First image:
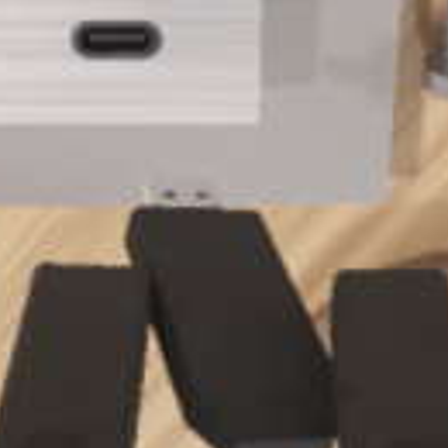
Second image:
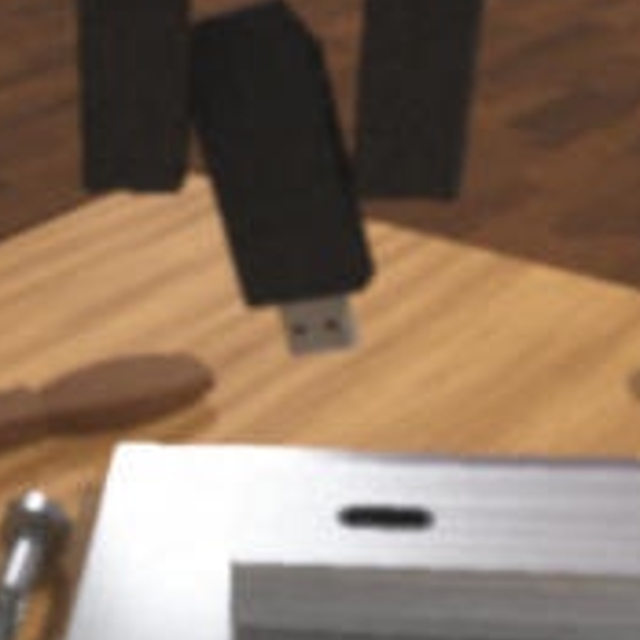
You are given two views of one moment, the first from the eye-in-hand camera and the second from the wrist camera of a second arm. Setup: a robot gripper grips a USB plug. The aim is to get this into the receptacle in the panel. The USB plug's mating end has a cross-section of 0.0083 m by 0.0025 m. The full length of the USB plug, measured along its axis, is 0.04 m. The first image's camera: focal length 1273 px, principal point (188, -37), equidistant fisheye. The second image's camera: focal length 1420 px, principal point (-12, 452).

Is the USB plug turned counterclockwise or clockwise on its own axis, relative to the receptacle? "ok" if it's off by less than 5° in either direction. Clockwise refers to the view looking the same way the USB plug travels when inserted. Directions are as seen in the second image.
Clockwise
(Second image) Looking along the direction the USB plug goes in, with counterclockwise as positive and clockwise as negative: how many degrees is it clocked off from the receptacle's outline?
-12.9°
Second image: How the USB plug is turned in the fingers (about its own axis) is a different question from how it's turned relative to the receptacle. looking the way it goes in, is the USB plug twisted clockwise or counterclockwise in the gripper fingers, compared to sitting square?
clockwise
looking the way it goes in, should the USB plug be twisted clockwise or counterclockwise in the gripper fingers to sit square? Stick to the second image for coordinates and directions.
counterclockwise
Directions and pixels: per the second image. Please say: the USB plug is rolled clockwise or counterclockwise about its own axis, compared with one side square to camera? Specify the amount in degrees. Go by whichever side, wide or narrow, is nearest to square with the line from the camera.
Clockwise, 20.0°
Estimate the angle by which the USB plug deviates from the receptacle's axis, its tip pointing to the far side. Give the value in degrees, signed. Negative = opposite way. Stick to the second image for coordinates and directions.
-5.7
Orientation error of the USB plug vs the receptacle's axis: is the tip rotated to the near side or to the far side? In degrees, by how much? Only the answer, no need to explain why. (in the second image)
Near side, 5.7°
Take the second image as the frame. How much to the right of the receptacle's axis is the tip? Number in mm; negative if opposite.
-7.1
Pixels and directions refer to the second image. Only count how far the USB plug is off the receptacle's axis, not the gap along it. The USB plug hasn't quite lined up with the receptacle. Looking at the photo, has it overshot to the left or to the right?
It has overshot to the left.
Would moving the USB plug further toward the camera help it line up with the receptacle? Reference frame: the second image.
Yes
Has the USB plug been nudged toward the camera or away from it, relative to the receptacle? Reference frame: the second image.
Away from it
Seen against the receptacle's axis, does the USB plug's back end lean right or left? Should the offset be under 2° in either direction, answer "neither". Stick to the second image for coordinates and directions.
Left
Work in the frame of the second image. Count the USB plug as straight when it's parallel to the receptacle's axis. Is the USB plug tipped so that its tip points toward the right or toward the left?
Its tip points toward the right.
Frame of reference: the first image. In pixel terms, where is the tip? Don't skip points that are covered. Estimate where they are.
(175, 186)
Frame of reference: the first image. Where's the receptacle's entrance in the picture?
(116, 40)
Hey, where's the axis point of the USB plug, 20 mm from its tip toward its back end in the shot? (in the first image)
(224, 306)
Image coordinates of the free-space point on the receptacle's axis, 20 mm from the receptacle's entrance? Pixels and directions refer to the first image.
(107, 124)
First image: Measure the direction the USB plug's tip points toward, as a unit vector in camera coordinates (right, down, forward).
[-0.25, -0.46, 0.85]
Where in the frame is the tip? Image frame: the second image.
(325, 349)
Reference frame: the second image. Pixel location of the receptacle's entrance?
(384, 517)
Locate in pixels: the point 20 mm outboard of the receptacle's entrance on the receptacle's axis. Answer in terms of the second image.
(390, 362)
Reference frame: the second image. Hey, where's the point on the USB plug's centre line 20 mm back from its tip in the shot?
(282, 185)
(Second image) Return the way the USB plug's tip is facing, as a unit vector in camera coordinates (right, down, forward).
[0.32, 0.88, 0.35]
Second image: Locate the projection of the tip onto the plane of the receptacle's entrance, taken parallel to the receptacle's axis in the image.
(323, 469)
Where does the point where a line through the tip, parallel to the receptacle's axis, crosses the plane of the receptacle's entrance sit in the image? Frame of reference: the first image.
(176, 114)
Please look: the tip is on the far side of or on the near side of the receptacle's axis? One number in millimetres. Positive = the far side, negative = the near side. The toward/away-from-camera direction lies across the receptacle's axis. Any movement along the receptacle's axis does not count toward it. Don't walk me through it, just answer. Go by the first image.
9.6
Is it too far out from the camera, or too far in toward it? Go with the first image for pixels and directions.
Too far out from the camera, 9.6 mm.
